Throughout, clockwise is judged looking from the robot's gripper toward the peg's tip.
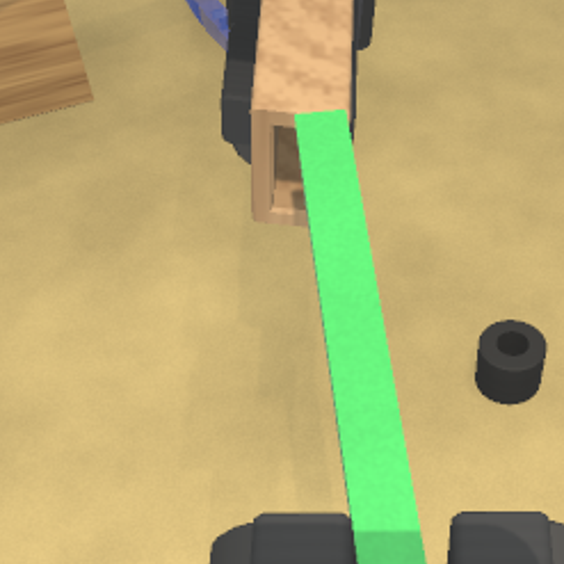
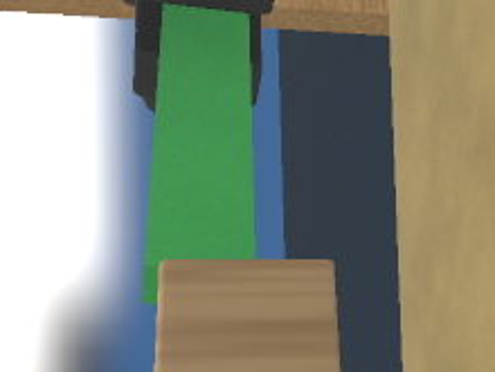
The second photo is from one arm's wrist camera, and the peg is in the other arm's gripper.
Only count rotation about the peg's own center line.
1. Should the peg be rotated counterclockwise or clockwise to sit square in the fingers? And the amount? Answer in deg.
0°
